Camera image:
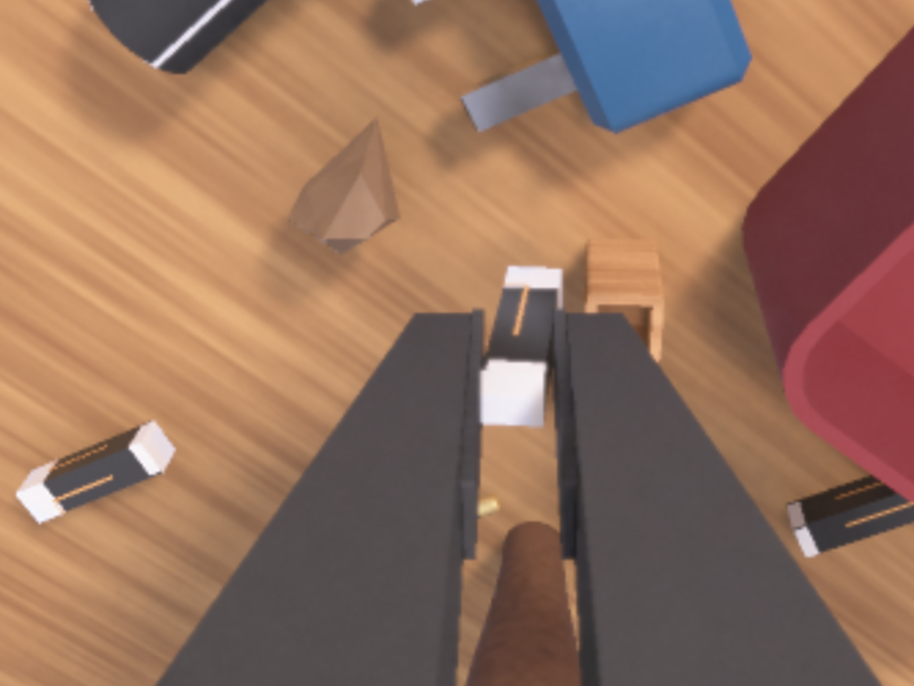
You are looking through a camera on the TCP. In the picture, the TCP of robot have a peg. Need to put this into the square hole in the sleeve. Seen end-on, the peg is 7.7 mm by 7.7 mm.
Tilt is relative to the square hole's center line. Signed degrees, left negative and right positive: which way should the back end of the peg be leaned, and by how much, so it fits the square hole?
+3°

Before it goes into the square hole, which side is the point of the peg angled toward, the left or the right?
It's angled toward the right.

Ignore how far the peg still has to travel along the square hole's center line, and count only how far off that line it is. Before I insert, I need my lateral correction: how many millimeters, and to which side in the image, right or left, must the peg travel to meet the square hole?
13.6 mm, right

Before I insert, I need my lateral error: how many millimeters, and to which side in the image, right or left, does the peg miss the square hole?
13.6 mm, left

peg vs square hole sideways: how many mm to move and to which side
13.6 mm, right

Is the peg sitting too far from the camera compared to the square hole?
No

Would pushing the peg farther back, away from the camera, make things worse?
No
